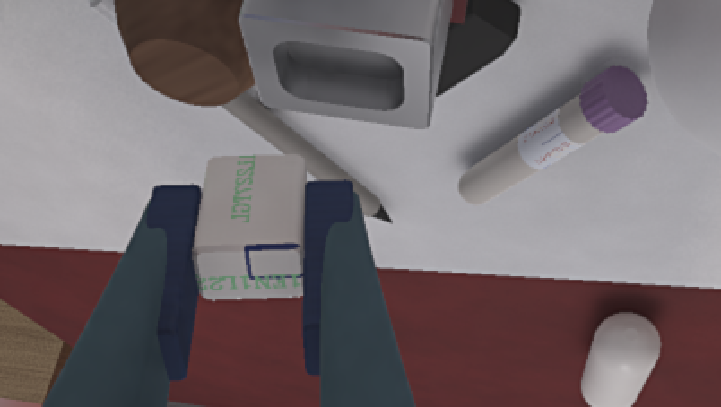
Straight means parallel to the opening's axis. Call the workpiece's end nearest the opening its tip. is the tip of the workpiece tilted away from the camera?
yes
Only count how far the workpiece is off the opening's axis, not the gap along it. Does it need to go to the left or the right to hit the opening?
right
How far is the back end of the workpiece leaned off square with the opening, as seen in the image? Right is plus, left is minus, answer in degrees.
7°
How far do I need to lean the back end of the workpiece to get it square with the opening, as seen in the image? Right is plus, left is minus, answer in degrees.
-7°
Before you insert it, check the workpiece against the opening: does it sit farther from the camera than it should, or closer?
Farther
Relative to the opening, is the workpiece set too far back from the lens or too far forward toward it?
Too far back from the lens, 10.3 mm.
